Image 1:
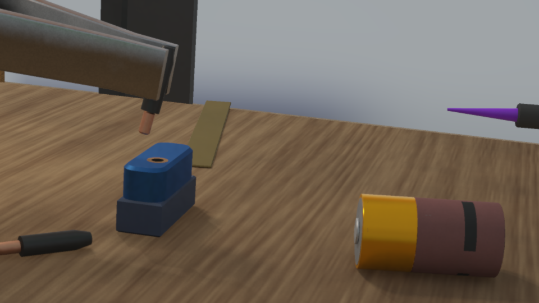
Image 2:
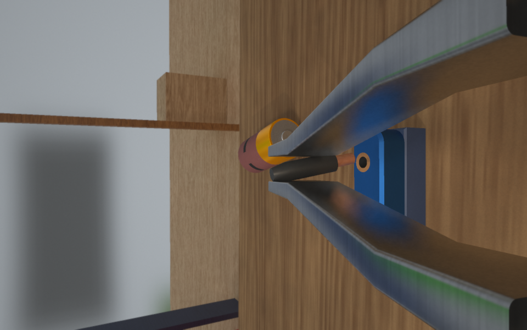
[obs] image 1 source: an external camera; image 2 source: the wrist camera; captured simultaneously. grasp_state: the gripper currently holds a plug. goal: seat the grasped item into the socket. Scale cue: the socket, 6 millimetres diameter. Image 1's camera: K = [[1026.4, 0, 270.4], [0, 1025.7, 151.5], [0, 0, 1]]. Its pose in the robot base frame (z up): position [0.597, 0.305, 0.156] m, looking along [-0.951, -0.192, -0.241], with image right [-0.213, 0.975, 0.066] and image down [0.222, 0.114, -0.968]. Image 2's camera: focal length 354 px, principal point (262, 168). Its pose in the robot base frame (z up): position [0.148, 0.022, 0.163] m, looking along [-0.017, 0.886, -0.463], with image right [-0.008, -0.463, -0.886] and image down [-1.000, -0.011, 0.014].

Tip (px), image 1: (143, 133)
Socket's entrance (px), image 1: (157, 160)
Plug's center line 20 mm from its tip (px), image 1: (155, 92)
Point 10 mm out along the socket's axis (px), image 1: (158, 139)
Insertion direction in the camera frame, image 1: [-0.07, 0.97, 0.24]
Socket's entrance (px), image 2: (362, 162)
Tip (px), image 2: (353, 158)
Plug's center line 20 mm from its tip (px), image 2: (316, 165)
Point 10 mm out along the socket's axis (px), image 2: (348, 162)
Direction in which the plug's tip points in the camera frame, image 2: [0.94, -0.19, 0.28]
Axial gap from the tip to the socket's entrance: 13 mm
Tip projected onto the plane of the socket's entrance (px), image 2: (372, 158)
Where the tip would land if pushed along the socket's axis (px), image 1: (142, 159)
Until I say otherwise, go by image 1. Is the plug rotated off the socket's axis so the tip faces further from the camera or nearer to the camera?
Nearer
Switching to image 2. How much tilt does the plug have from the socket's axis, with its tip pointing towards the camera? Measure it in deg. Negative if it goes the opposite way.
11.1
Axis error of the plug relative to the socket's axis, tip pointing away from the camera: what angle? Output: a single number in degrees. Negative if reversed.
-11.1
